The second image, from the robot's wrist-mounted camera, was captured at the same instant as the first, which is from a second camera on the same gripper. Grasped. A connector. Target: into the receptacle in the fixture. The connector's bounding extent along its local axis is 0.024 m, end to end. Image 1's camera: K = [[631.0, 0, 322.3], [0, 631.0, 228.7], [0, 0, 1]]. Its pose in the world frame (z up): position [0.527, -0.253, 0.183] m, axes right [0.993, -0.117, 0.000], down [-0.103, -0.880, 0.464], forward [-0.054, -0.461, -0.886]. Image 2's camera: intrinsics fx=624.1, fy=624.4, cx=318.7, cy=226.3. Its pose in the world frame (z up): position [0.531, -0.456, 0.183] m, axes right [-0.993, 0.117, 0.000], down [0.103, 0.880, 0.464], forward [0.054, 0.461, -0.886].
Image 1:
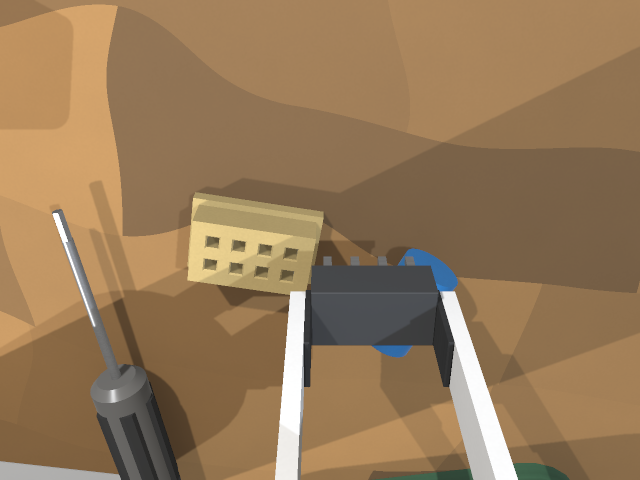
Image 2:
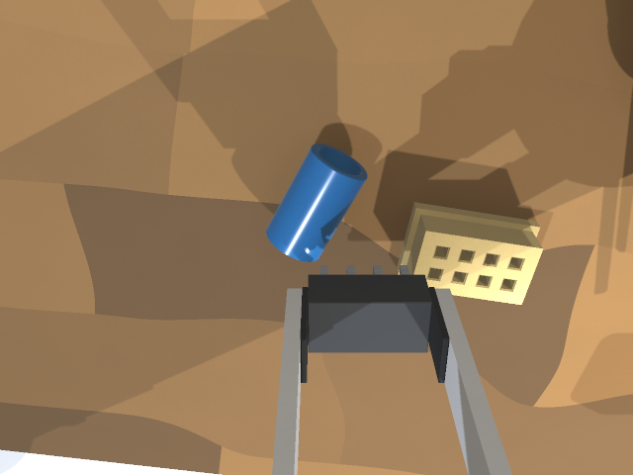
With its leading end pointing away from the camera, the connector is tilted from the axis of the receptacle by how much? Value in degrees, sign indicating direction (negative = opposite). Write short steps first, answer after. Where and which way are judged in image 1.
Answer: Leading end at [367, 271]
20 mm back along its center line: [372, 310]
If it were straight, that would be at [372, 310]
The difference has a component of 0.0 px towards the camera
At about 3.07 px/mm, that's 0.0 / 3.07 = 0.0 mm
Its back end leans asin(0.0 / 20) = 0° that way
So: 0

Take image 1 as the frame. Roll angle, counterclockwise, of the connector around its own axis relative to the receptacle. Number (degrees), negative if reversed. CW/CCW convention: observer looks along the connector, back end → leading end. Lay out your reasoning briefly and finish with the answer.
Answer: Across its leading end, its midline runs from [323, 271] to [412, 271]
Matched to the receptacle, that would run from [324, 265] to [410, 278]
So it's rolled about 10° counterclockwise
So: 10

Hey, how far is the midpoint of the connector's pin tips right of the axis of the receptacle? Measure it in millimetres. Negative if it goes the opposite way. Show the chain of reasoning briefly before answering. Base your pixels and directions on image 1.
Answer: Leading end at [367, 271], receptacle at [250, 260]
Gap along the axis ≈ 6.5 mm
Pushed straight in, it lands at [366, 260]
Its miss has a component of 115.7 px right
Scale that way ≈ 3.26 px/mm
Offset = 115.7 / 3.26 = 35.5 mm
So: 35.5
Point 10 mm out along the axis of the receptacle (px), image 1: [247, 277]
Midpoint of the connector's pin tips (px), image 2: [363, 279]
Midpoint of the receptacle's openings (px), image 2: [475, 269]
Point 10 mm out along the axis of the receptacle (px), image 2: [482, 286]
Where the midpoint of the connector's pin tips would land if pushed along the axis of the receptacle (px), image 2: [361, 268]
